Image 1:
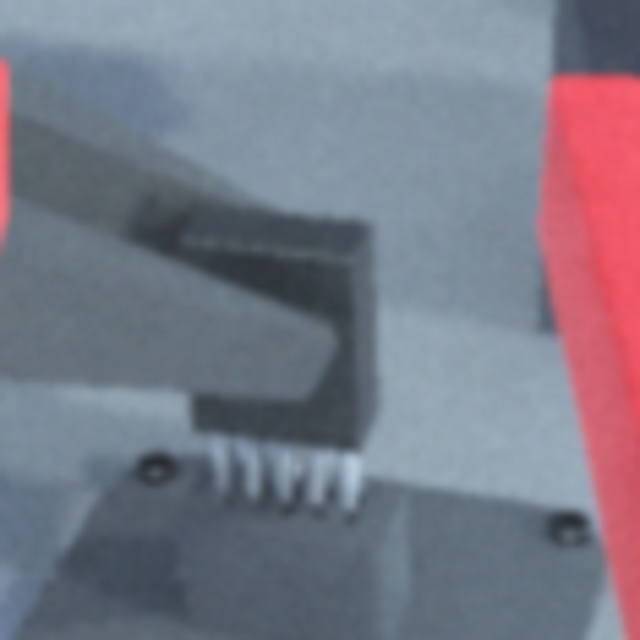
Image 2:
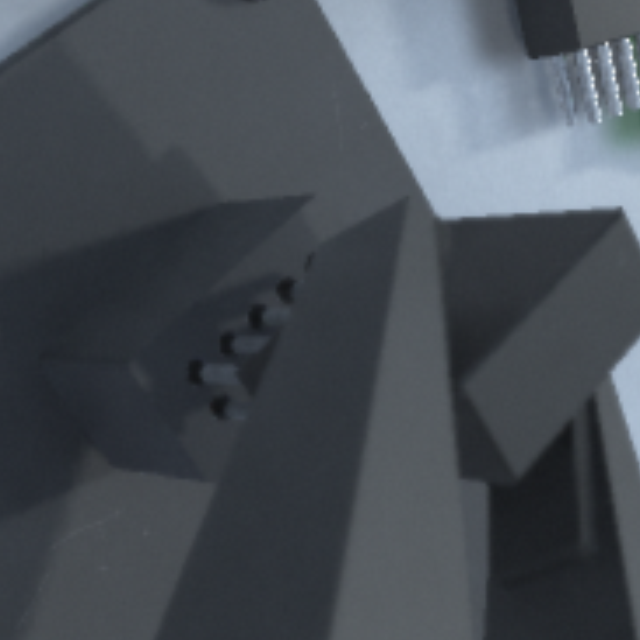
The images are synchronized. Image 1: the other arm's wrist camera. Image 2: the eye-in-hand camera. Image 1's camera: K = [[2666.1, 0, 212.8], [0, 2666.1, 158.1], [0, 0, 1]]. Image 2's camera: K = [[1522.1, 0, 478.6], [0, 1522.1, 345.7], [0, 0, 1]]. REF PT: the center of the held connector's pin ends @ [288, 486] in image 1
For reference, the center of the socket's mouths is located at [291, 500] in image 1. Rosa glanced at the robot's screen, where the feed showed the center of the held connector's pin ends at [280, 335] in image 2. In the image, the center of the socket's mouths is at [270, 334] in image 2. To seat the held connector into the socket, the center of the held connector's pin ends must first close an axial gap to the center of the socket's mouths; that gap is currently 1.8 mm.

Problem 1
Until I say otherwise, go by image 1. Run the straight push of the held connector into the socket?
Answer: Yes. It's lined up and straight, so guide it straight in.
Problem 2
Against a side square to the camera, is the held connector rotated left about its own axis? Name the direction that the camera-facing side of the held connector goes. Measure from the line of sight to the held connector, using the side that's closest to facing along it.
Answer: yes
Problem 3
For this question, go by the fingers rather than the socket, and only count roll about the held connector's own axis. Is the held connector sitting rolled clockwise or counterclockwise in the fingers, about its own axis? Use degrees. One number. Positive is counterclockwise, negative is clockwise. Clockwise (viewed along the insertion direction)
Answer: -25
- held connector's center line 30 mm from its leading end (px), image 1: [276, 245]
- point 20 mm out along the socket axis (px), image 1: [283, 343]
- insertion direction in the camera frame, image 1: [0.06, 0.88, 0.48]
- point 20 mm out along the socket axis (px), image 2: [434, 337]
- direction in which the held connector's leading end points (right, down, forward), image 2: [-0.68, -0.02, 0.74]
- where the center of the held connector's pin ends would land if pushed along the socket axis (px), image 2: [268, 335]
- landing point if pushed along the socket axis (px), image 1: [289, 499]
